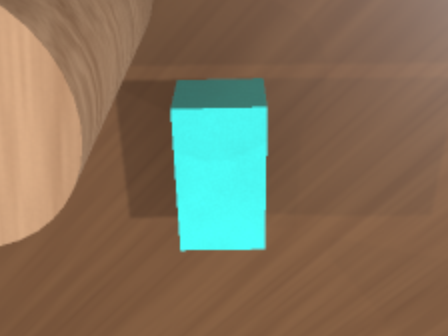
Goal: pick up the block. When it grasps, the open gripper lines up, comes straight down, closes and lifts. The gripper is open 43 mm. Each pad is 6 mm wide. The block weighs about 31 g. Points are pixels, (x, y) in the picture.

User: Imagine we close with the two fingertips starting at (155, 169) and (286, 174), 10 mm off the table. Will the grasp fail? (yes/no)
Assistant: no
